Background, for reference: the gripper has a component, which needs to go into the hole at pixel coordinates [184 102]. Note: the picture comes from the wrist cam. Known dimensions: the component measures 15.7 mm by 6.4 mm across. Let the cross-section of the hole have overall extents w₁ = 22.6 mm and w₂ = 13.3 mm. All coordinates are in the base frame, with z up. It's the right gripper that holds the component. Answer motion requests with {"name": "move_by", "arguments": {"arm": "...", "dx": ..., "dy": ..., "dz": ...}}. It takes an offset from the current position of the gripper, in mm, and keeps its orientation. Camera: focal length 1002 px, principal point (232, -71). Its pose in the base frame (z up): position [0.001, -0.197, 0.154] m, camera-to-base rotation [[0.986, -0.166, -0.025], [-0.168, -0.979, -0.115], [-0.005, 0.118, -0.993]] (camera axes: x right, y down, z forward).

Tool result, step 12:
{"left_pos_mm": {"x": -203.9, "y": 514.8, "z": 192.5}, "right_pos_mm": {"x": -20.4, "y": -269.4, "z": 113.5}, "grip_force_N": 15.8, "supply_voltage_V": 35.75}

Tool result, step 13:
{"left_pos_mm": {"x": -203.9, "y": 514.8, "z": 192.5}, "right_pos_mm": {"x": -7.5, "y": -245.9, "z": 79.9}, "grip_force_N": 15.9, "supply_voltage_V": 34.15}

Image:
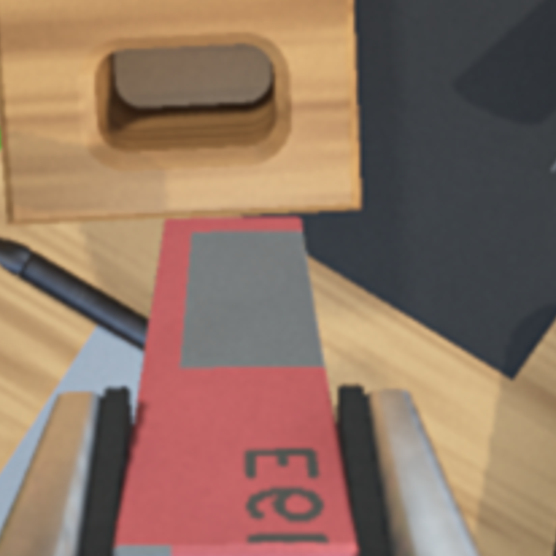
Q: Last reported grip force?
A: 15.9 N
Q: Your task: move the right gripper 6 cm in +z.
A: {"name": "move_by", "arguments": {"arm": "right", "dx": 0.0, "dy": 0.0, "dz": 60.0}}
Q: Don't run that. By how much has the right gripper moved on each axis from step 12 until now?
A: {"x": 12.9, "y": 23.5, "z": -33.6}
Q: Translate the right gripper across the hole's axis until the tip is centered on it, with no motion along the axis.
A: {"name": "move_by", "arguments": {"arm": "right", "dx": -3.5, "dy": 14.6, "dz": 0.0}}
